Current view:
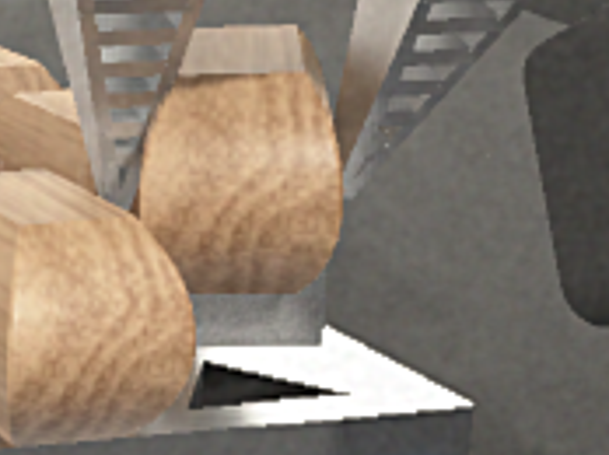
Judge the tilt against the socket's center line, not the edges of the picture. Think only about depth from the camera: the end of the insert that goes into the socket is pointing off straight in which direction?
Away from the camera

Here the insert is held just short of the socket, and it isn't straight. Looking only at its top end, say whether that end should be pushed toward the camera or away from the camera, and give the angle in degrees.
Away from the camera, 3°

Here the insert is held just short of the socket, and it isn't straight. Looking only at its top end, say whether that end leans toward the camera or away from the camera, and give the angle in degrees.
Toward the camera, 3°

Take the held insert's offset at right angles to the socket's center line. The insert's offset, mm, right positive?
-2.8 mm

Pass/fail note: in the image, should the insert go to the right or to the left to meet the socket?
To the right

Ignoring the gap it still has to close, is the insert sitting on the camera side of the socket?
No

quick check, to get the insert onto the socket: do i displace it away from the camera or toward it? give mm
toward the camera, 5.2 mm

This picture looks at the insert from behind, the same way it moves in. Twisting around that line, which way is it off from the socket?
Clockwise.

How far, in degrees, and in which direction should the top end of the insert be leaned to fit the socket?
2° to the right

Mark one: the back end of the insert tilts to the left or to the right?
left

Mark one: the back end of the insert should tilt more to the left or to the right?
right
